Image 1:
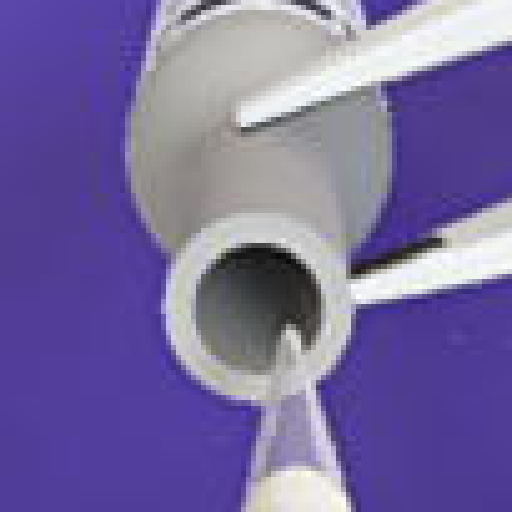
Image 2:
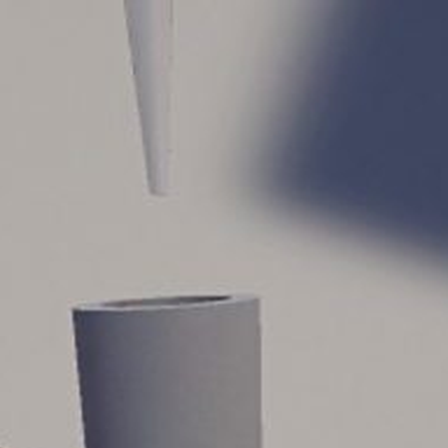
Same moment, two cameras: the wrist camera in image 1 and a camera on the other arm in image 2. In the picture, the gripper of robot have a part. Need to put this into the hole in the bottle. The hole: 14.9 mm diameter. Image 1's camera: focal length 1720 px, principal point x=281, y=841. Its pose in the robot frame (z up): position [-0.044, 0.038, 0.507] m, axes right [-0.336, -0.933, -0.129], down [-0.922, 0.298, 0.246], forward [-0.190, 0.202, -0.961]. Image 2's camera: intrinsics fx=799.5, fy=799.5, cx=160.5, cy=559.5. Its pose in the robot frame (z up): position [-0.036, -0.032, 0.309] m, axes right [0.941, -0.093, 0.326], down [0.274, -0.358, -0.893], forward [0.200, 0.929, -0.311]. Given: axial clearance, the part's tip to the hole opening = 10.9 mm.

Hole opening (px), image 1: x=258, y=310
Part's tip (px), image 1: x=289, y=336
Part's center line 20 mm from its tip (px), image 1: x=292, y=407
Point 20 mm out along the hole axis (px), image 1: x=258, y=374
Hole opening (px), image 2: x=165, y=301
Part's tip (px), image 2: x=158, y=194
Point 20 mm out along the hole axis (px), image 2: x=154, y=100
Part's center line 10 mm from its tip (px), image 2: x=152, y=84
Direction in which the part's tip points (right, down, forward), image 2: [0.06, 0.93, 0.36]
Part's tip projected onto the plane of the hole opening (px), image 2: x=164, y=303
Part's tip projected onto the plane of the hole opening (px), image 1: x=288, y=303
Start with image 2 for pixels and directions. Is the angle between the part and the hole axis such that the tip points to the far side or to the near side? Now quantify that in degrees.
0.0°
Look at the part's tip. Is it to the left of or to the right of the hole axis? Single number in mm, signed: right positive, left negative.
-0.1
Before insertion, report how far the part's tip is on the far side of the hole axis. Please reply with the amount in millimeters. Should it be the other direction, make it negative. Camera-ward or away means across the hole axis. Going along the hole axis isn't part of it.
-3.5
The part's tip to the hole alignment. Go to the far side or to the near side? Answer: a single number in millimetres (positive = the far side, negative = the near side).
3.5
